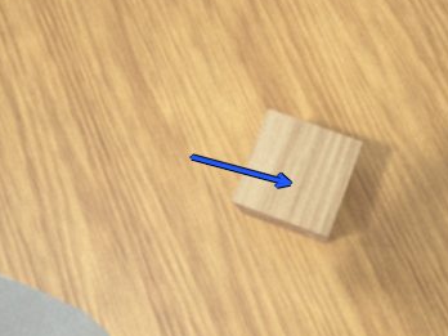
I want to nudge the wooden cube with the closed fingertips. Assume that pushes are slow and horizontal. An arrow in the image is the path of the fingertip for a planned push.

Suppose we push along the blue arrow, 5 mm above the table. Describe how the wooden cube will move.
It slides along with almost no turn.
